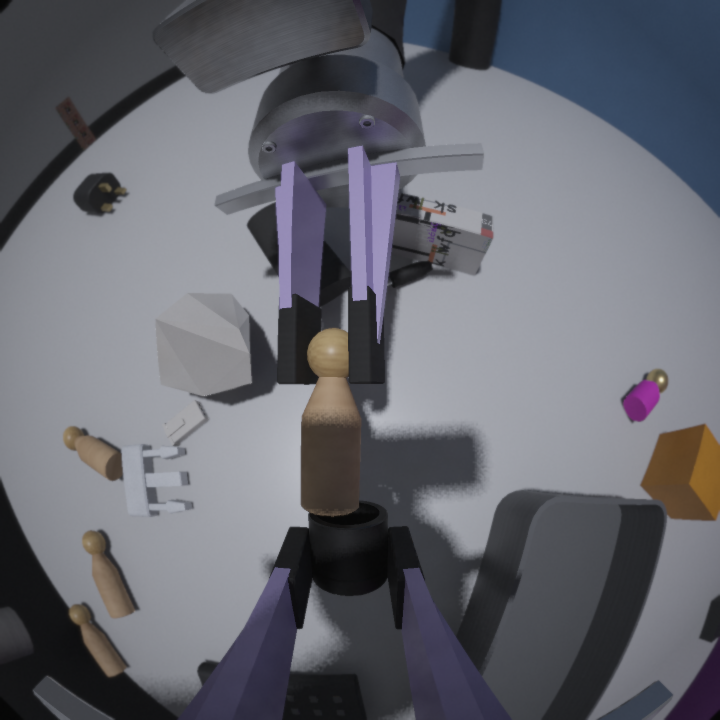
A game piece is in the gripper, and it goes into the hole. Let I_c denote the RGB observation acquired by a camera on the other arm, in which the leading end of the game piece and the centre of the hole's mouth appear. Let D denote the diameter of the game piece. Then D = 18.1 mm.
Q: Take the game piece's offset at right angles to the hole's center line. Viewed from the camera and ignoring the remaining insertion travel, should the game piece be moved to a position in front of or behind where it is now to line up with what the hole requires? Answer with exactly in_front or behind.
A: in_front
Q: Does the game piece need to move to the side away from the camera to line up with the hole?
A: No
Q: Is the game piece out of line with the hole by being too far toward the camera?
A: No
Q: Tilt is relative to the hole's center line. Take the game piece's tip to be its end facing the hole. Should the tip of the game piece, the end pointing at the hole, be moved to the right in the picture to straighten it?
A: Yes
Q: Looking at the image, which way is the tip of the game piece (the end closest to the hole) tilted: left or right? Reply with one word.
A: left
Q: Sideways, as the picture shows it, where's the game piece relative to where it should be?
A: Too far left
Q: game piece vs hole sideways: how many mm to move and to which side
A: 5.4 mm, right
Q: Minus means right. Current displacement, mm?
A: 5.4 mm
